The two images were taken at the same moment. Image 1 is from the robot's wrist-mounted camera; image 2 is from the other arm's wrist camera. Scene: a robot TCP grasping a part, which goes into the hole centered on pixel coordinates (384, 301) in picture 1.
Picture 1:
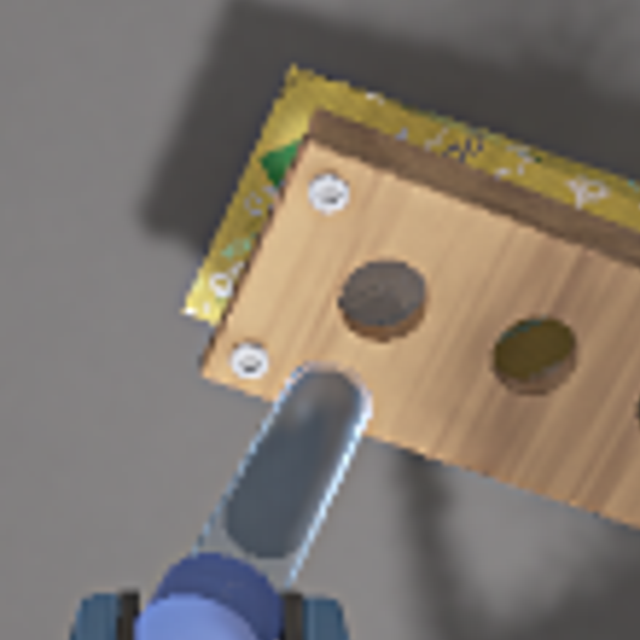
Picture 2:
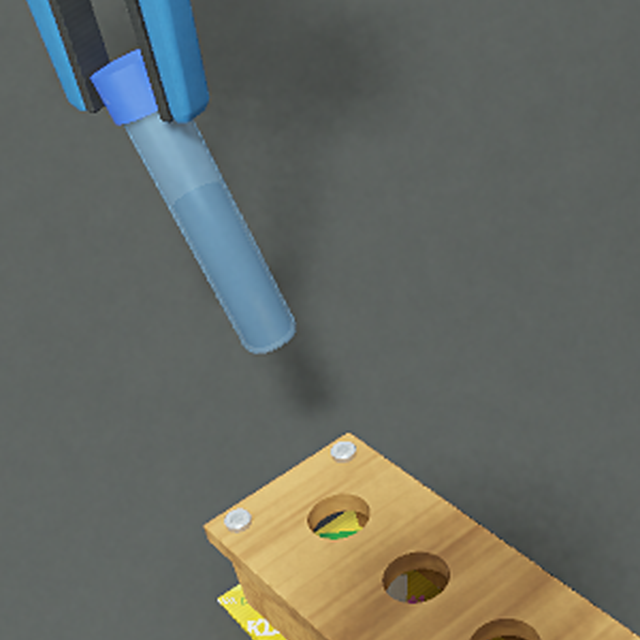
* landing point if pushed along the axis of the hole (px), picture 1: (314, 264)
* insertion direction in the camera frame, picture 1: [0.07, -0.31, 0.95]
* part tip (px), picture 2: (272, 338)
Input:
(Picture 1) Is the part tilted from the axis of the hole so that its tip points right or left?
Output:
right
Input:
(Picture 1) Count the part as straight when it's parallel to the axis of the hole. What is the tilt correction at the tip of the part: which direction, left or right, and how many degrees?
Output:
Left, 16°
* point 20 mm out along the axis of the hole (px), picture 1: (396, 366)
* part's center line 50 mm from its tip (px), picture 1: (209, 628)
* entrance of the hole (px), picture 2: (338, 516)
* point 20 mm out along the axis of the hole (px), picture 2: (320, 443)
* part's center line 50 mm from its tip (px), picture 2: (139, 84)
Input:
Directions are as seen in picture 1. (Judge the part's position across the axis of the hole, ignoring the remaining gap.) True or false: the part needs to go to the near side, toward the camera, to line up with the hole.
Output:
False
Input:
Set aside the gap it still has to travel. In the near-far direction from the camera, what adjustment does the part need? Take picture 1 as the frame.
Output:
Move it farther from the camera.
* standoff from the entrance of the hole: 38.5 mm
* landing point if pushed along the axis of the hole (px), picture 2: (311, 486)
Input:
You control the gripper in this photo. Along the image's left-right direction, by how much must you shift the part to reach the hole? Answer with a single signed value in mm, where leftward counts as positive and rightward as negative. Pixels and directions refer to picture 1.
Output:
-8.9 mm
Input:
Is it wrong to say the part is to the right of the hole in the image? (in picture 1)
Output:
Yes
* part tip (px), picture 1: (329, 395)
